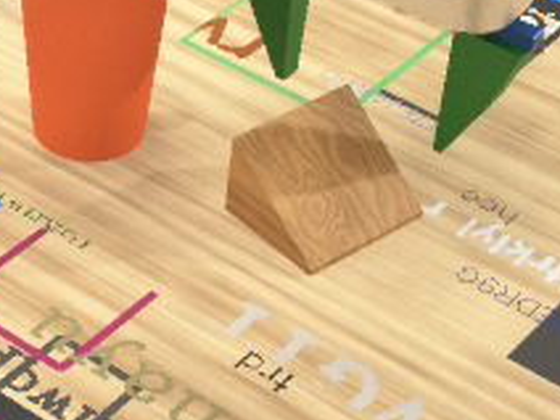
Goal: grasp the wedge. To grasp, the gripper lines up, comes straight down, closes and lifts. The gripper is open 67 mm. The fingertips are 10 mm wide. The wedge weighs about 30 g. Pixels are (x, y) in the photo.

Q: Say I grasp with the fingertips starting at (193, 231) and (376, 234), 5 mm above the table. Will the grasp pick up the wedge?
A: No.
